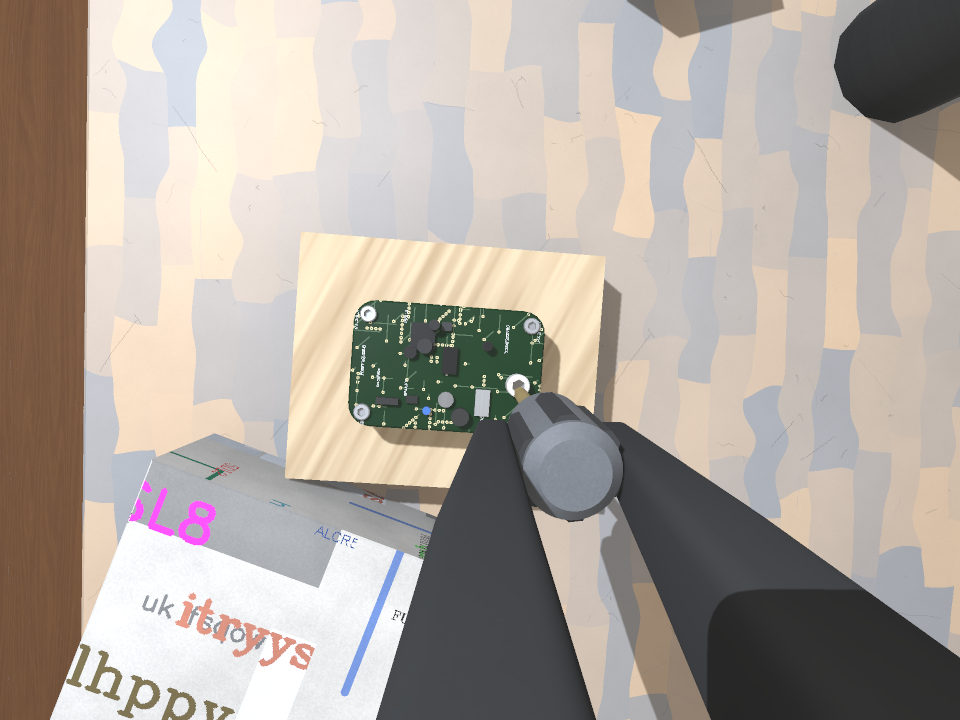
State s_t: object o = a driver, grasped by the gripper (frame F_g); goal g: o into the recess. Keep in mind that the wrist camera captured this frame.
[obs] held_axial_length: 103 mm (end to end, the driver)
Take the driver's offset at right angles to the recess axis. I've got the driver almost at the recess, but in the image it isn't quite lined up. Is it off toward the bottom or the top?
bottom
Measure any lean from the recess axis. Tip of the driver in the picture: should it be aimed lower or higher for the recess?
lower
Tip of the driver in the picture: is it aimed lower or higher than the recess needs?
higher
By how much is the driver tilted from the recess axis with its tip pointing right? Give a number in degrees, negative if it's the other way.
0
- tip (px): (519, 392)
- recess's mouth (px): (518, 386)
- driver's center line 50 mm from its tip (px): (539, 421)
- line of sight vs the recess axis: 8°
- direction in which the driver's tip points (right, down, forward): [-0.05, -0.12, 0.99]
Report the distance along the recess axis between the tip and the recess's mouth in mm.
Hard to tell from nearly end-on: about 0 to 11 mm. A side view would settle it.
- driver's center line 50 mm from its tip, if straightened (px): (540, 406)
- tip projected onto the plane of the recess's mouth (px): (517, 391)
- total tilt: 5°
